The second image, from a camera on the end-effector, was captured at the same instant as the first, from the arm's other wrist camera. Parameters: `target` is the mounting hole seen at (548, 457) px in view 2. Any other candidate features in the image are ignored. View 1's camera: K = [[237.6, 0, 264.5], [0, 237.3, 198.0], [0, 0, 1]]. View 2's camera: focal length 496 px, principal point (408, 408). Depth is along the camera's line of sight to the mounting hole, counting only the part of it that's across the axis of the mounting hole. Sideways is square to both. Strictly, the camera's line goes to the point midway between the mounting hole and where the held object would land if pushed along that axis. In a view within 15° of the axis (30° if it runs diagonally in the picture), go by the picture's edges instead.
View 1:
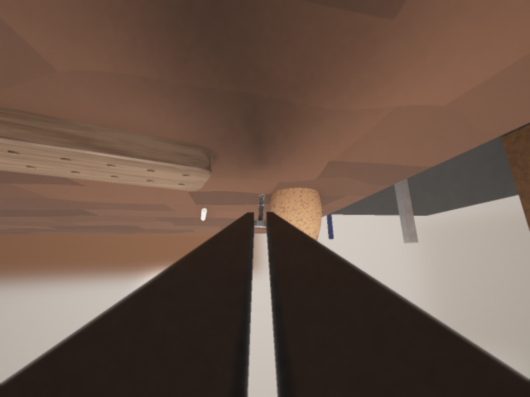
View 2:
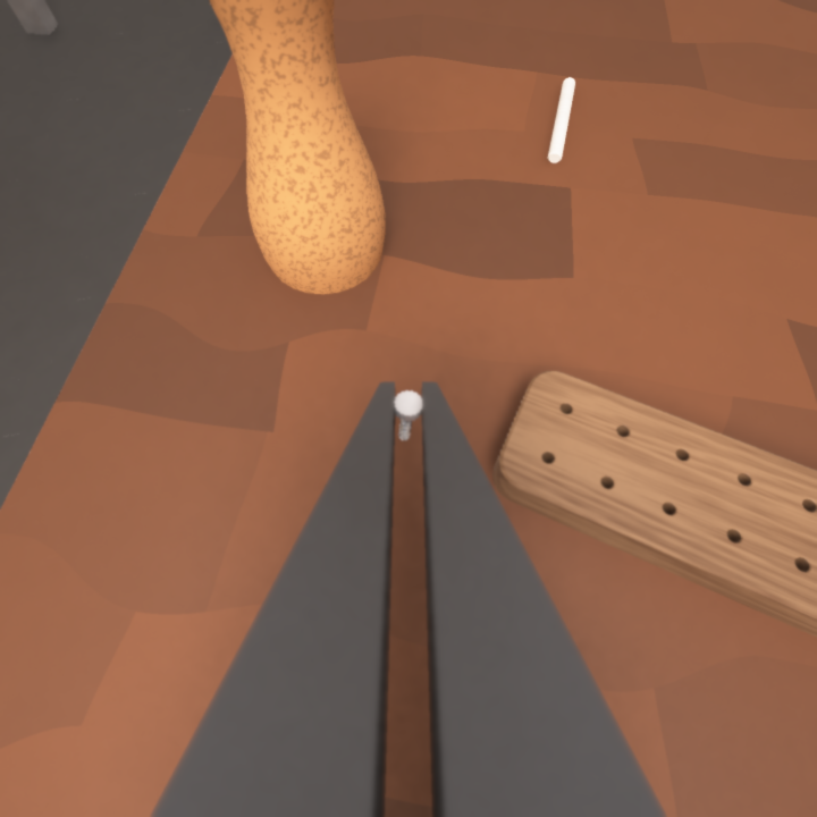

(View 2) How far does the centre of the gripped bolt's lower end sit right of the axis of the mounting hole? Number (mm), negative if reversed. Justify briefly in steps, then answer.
Leading end at (404, 435), mounting hole at (548, 457)
Gap along the axis ≈ 11.1 mm
Pushed straight in, it lands at (404, 450)
Its miss has a component of 138.3 px left
Scale that way ≈ 3.4 px/mm
Offset = 138.3 / 3.4 = 40.7 mm
=> -40.7

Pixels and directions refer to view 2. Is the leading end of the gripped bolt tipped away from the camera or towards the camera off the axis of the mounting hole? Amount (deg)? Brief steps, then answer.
If it were straight, the gripped bolt would be seen about 23° from end-on
It's seen about 27° from end-on
Its tail end leans 27 - 23 = 4° away from the camera, so its leading end points towards the camera
=> Towards, 4 degrees

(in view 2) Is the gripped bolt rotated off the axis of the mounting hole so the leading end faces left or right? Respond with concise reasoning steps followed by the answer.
Leading end at (404, 435)
10 mm back along its center line: (406, 418)
If it were straight, that would be at (403, 420)
The difference has a component of 1.5 px right
At about 3.79 px/mm, that's 1.5 / 3.79 = 0.4 mm
Its tail end leans asin(0.4 / 10) = 2° that way, so its leading end points left
=> Left
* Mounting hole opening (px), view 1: (186, 175)
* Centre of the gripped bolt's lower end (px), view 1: (261, 194)
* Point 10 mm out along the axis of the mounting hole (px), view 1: (184, 192)
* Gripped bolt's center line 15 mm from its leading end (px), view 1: (260, 221)
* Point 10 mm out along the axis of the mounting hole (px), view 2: (557, 444)
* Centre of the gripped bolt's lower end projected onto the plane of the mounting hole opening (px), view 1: (261, 176)
